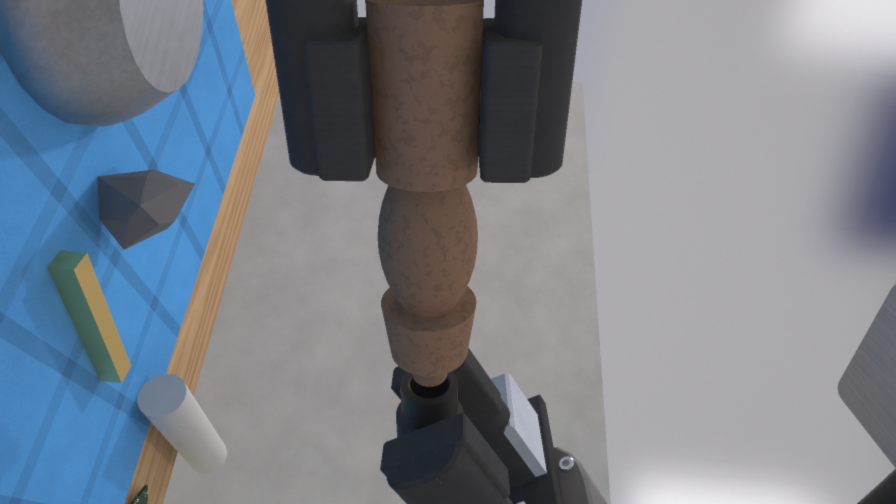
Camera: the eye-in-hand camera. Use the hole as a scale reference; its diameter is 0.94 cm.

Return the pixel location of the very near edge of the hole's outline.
(429, 397)

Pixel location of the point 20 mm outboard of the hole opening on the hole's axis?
(428, 316)

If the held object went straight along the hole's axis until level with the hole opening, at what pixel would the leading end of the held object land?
(429, 385)

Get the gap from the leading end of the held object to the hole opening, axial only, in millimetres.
3.5

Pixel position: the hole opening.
(429, 383)

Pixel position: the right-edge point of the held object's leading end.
(446, 374)

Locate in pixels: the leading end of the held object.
(429, 374)

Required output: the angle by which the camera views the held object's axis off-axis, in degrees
46

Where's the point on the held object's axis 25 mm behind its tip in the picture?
(428, 287)

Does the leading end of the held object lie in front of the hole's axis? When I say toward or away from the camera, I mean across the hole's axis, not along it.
yes

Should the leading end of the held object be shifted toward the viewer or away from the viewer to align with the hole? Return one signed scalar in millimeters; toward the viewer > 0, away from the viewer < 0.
-0.8

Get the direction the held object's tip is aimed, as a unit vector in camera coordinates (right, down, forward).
[0.00, 0.85, 0.52]
